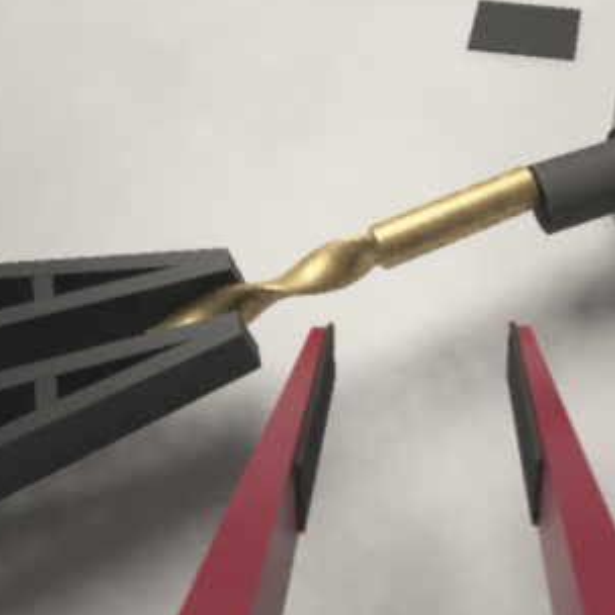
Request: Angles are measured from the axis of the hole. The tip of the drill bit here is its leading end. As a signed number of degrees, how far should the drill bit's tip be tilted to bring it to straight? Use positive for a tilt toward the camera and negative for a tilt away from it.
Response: +3°
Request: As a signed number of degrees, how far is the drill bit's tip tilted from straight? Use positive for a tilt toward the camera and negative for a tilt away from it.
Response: -3°
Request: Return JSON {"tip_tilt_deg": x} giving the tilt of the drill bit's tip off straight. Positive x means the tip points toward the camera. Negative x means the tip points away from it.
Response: {"tip_tilt_deg": -3}
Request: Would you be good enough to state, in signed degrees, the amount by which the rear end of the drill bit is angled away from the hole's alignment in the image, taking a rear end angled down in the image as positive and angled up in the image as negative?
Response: +4°
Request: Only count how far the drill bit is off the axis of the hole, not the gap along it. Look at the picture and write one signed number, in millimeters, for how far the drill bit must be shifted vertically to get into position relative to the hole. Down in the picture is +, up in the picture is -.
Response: +3.2 mm
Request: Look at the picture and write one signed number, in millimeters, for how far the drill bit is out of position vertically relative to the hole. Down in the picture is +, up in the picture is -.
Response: -3.2 mm
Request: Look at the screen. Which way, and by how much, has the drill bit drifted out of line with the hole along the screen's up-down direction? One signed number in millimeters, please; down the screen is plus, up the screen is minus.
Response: -3.2 mm
